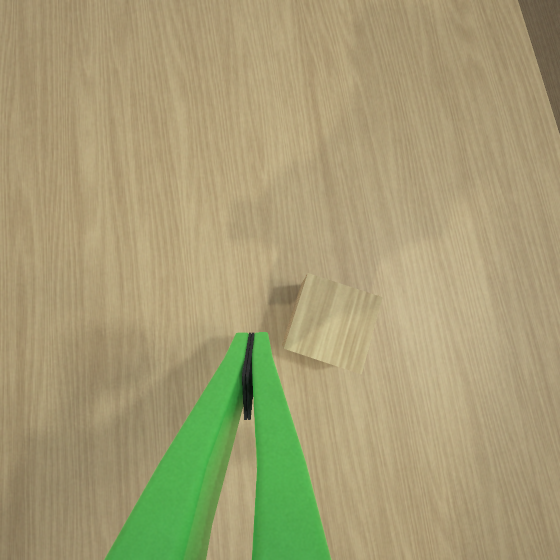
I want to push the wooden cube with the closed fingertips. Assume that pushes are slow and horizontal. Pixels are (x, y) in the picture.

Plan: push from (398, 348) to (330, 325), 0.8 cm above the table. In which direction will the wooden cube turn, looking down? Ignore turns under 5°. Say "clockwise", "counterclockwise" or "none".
none
